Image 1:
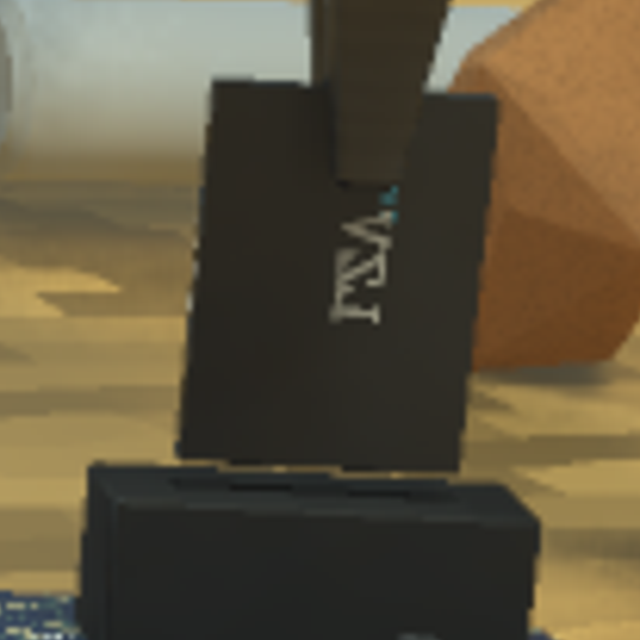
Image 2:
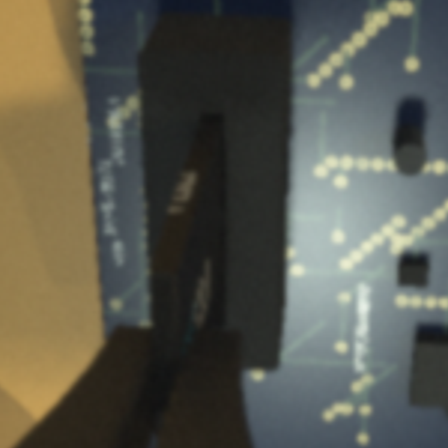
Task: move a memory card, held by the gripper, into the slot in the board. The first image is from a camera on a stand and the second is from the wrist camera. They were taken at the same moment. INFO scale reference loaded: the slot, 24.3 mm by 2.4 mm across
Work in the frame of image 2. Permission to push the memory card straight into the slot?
Yes. It's lined up and straight, so guide it straight in.
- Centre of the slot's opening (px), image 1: (314, 490)
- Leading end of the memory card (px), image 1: (316, 467)
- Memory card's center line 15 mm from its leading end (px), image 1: (335, 290)
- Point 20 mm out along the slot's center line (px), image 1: (339, 255)
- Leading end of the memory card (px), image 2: (211, 233)
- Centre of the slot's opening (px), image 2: (213, 225)
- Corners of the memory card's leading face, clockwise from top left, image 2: (199, 121), (220, 122), (222, 333), (203, 332)
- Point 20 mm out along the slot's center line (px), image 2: (189, 320)
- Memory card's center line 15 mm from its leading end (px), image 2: (193, 304)
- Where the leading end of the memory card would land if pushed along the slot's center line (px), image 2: (213, 225)
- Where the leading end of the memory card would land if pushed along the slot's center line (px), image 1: (314, 490)
